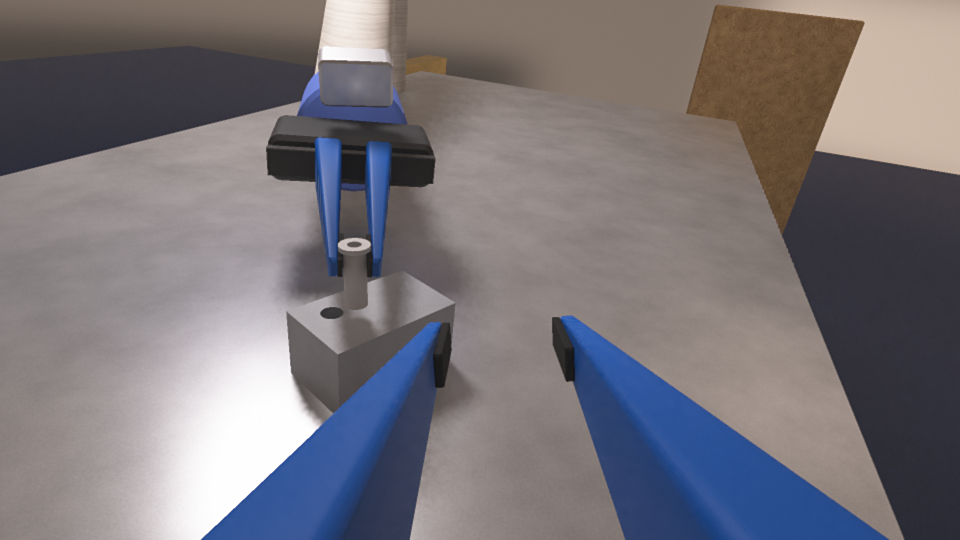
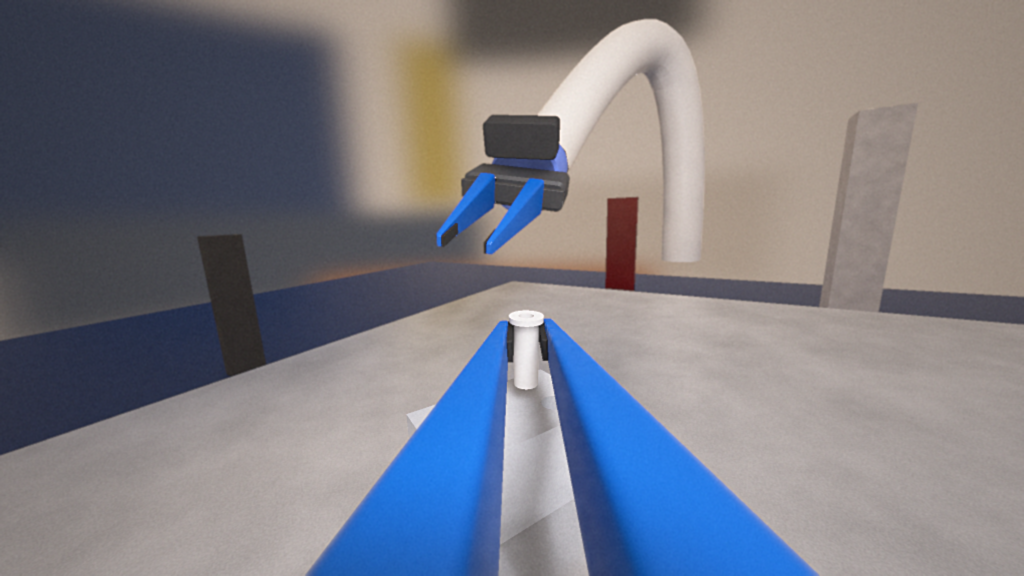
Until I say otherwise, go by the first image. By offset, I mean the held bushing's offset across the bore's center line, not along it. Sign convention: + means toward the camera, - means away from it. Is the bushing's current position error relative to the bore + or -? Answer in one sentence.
The error is +.

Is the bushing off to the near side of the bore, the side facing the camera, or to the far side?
near

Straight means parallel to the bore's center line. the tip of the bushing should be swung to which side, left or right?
left

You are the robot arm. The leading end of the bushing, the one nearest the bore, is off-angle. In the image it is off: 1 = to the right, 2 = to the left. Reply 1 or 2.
1

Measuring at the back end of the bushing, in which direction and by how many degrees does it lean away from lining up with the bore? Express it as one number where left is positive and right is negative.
+2°

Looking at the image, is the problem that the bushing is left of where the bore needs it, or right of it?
It's right of it.

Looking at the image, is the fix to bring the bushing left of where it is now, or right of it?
The fix is to bring it left.

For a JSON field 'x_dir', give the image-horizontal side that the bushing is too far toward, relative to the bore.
right
